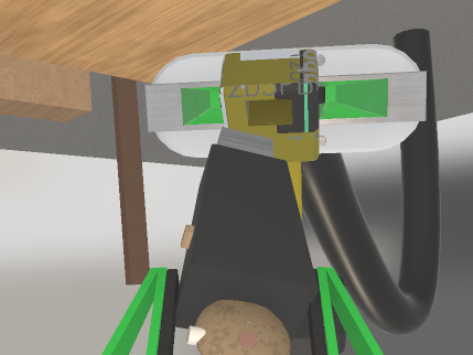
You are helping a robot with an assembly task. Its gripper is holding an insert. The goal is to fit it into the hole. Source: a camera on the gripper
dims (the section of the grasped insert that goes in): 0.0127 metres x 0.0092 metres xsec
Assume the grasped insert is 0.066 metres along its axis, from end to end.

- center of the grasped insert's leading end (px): (242, 147)
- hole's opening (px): (269, 112)
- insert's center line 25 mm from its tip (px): (242, 213)
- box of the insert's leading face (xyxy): [214, 126, 271, 166]
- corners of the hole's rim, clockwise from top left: (244, 100), (291, 98), (292, 124), (247, 126)
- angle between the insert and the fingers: 0°
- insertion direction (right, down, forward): [0.04, -0.81, 0.58]
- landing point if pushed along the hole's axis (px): (246, 77)
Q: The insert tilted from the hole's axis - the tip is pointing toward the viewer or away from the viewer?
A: away
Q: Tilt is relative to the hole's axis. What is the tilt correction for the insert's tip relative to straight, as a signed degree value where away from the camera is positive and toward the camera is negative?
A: -10°
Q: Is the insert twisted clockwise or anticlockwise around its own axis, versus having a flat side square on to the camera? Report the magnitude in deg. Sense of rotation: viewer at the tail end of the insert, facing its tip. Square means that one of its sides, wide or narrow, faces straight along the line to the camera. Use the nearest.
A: clockwise, 16°
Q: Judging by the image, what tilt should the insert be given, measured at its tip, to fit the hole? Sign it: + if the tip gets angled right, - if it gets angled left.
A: 3°
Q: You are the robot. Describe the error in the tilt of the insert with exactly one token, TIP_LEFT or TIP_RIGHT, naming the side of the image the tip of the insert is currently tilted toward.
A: TIP_LEFT
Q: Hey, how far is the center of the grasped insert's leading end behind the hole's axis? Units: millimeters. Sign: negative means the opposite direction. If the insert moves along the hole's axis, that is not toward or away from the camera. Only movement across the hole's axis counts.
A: -12.1
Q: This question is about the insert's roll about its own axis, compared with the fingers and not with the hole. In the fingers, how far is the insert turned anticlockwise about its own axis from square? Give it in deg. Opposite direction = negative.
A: -16
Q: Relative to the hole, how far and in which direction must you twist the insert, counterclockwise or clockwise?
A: Twist it 21° counterclockwise.
